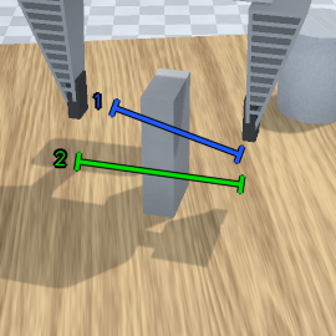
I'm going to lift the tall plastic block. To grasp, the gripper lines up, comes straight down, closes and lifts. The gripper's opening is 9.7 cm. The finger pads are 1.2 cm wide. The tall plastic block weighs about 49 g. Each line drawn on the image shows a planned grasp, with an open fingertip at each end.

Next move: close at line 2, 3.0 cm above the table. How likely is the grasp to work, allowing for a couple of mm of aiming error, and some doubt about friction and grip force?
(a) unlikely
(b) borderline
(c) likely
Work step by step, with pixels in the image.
Open fingertips: (78, 161) and (241, 184)
Way in: clear.
The fingers overlap it by 4.8 cm from their tips.
Width at the pads: 1.8 cm
Once gripped, the pads press on it head-on.
Weight: about 49 g
Center of mass: (166, 143), 1.8 cm horizontally from the middle of where it's gripped
The pads can hold that.
Answer: c
